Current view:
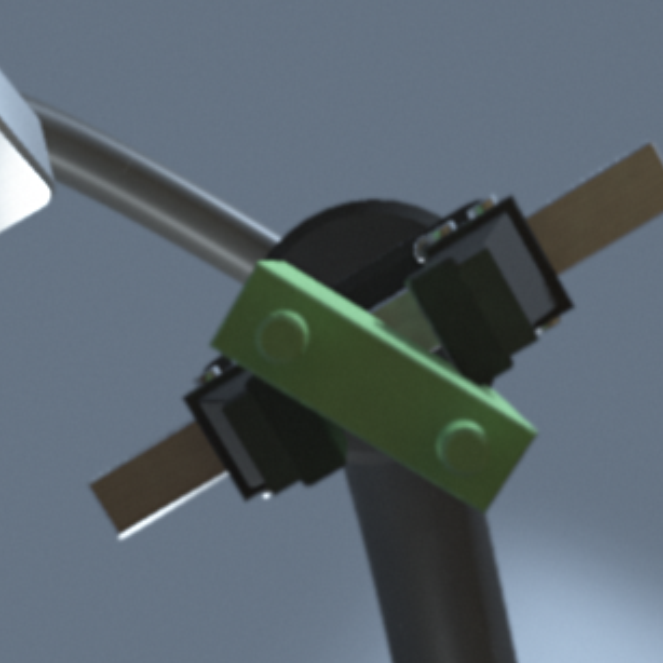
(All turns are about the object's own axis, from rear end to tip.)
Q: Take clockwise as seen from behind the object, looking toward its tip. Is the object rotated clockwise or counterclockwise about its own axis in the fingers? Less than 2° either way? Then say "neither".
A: clockwise

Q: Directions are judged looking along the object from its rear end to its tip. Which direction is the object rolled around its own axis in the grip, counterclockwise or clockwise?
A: clockwise

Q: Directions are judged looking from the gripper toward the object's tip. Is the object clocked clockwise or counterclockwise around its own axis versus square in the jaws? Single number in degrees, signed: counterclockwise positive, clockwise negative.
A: -28

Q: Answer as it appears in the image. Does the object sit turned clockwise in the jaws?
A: no
